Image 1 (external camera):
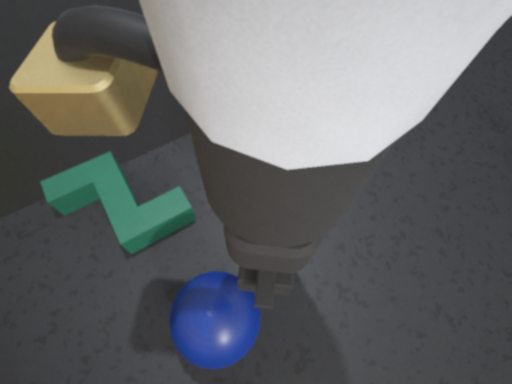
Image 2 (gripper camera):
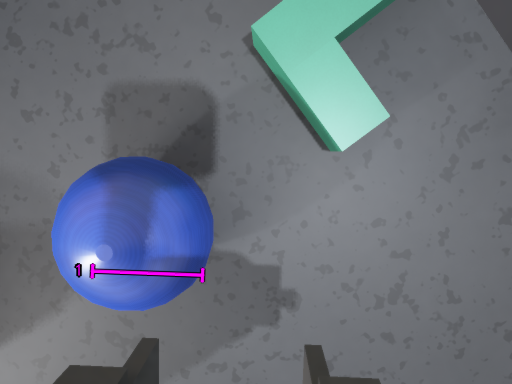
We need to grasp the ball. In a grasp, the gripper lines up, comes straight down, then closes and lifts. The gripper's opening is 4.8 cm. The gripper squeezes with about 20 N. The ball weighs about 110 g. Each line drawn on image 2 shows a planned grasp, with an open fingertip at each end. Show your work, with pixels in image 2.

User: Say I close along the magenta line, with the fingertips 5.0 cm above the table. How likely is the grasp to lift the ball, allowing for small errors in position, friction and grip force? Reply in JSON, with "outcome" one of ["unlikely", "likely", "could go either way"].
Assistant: Open fingertips: (92, 271) and (202, 275)
Way in: a finger hits the ball at (69, 262).
Answer: {"outcome": "unlikely"}
